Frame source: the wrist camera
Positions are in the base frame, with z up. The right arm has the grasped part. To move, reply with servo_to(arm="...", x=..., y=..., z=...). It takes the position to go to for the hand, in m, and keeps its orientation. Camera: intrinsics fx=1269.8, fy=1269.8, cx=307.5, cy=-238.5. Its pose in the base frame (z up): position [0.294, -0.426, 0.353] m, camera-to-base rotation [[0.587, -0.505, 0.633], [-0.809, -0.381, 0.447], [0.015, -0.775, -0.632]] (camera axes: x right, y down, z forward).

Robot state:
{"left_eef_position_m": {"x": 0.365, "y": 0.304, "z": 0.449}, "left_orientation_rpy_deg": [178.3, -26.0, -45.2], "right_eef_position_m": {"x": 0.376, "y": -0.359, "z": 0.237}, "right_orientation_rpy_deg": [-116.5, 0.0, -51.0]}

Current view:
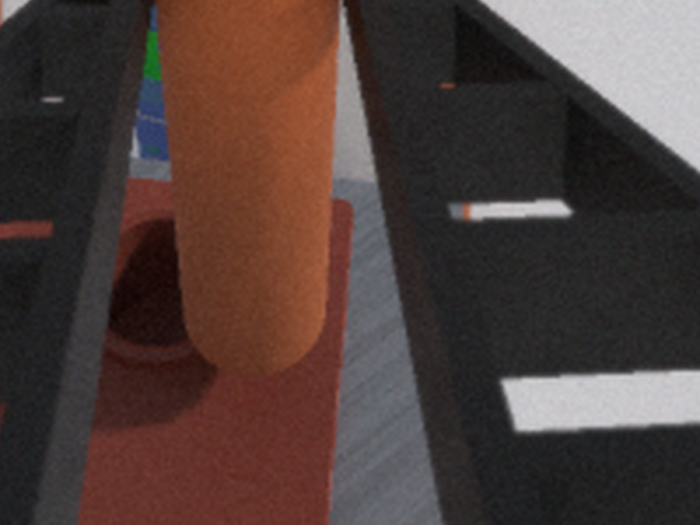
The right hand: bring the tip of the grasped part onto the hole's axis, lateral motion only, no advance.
servo_to(arm="right", x=0.374, y=-0.341, z=0.237)
